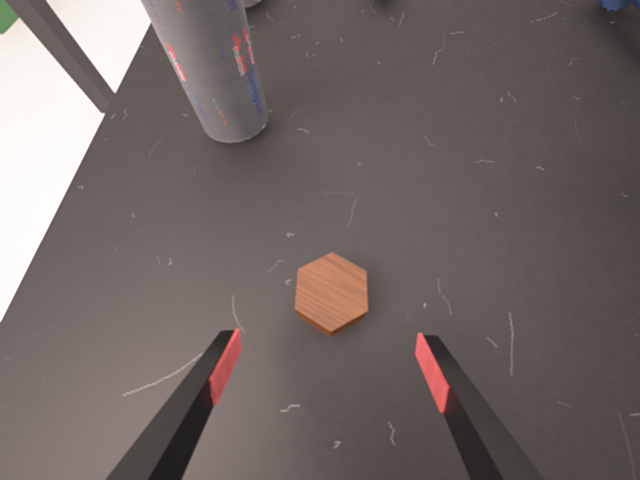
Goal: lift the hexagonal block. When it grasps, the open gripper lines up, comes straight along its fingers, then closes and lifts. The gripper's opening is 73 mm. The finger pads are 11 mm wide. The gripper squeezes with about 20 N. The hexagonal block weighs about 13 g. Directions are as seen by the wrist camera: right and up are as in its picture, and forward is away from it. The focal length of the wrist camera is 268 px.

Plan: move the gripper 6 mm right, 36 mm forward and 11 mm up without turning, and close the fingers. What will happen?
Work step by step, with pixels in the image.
Open fingertips: (271, 295) and (404, 297)
Their height above the table: 7 mm
Way in: clear.
The fingers overlap it by 24 mm from their tips.
Width at the pads: 35 mm
Once gripped, the pads press on it head-on.
Weight: about 13 g
Center of mass: (331, 294)
The pads can hold that.
Answer: It's held firmly, and lifts cleanly.
